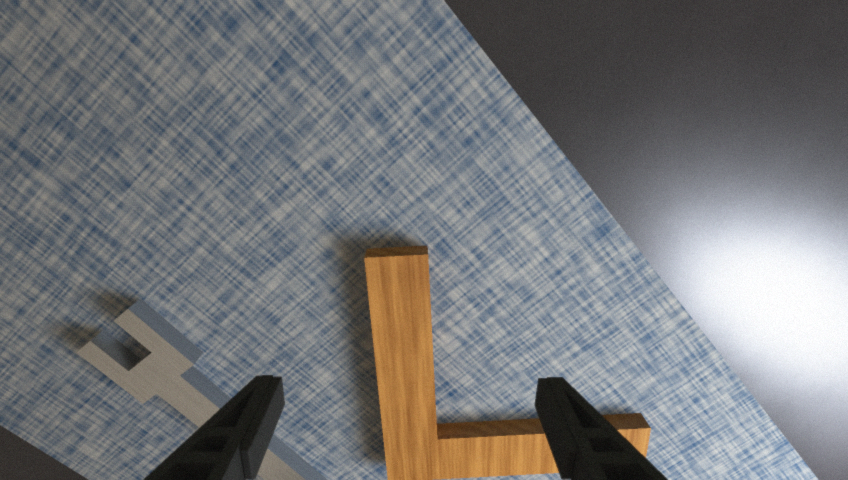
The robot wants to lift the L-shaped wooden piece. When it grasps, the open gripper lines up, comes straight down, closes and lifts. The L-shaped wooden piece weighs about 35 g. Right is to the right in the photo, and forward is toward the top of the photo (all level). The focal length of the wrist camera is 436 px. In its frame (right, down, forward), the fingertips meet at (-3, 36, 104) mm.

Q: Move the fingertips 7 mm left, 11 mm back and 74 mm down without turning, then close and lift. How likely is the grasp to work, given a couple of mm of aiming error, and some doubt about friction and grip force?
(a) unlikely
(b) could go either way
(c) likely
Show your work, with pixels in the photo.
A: Open fingertips: (320, 289) and (468, 290)
Their height above the table: 13 mm
Way in: clear.
Between the pads: nothing. They close 3 mm short of it.
Answer: a
